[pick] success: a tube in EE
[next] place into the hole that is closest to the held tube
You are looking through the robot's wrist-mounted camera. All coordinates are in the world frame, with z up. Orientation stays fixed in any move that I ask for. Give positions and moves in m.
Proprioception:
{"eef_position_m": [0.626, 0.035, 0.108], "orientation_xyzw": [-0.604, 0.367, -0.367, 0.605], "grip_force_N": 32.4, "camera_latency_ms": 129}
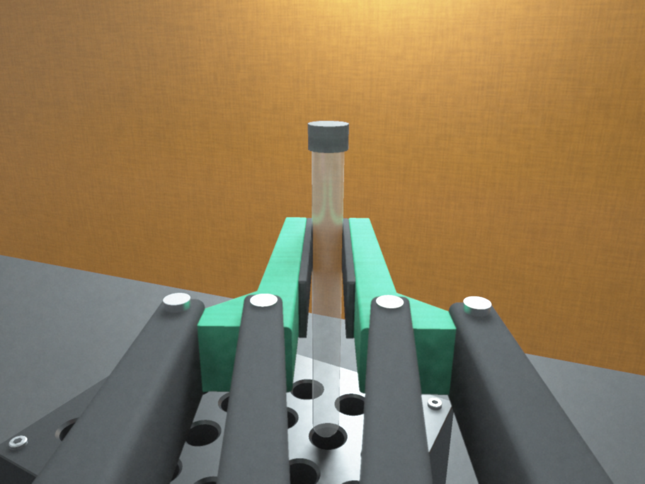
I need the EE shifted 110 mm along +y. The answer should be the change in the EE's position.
[0.000, 0.110, 0.000]
